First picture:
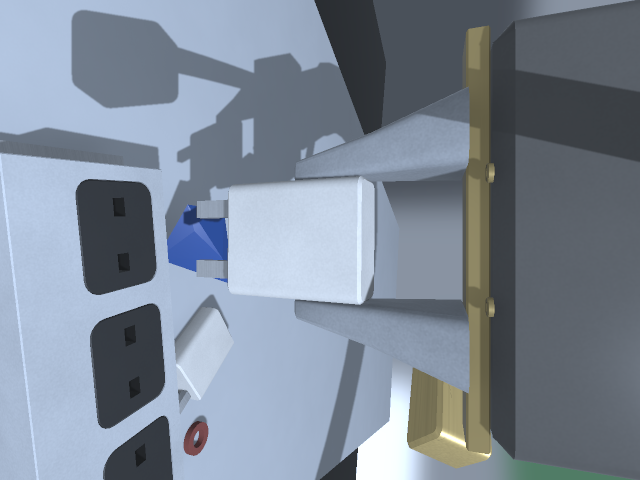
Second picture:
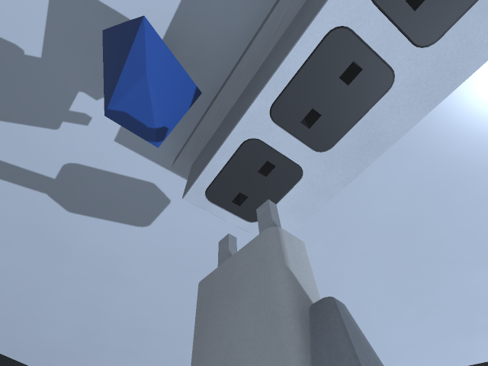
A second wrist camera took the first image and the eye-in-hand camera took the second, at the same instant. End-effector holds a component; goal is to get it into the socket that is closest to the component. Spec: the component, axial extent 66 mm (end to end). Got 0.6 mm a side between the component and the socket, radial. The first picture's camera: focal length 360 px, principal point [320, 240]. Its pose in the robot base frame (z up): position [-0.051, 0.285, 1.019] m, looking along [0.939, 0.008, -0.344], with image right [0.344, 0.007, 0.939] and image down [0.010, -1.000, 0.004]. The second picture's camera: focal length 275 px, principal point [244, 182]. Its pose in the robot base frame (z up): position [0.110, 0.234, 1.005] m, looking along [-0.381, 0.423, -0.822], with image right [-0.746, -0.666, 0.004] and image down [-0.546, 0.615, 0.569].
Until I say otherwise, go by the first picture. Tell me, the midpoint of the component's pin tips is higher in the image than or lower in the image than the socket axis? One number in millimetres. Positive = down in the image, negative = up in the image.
1.5

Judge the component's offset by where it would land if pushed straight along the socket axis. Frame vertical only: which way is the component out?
Toward the bottom

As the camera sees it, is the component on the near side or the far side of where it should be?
the far side

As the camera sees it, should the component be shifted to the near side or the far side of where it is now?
the near side

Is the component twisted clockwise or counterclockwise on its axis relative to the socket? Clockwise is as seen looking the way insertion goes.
clockwise

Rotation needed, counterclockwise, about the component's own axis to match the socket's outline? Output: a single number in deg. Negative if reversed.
6

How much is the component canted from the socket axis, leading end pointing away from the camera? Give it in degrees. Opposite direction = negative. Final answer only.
3

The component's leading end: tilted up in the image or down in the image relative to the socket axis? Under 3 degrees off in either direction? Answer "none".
none

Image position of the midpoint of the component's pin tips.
[199, 238]

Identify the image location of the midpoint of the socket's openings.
[121, 235]

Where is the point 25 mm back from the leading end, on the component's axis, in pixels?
[254, 239]

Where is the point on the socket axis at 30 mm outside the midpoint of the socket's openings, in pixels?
[182, 235]

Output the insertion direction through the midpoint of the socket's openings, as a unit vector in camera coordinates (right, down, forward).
[-0.94, 0.00, 0.34]

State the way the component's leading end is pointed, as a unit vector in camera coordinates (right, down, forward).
[-0.92, -0.01, 0.40]

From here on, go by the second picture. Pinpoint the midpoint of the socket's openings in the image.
[252, 184]

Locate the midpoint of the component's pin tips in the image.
[245, 223]

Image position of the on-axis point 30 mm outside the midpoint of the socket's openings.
[255, 228]

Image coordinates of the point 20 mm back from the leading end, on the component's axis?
[249, 267]

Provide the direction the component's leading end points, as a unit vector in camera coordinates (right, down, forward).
[-0.05, -0.60, 0.80]

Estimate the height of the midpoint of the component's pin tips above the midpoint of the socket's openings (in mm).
32.4

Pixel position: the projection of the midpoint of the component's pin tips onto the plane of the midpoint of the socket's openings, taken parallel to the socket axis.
[245, 176]

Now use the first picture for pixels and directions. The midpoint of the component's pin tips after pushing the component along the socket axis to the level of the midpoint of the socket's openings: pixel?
[134, 238]
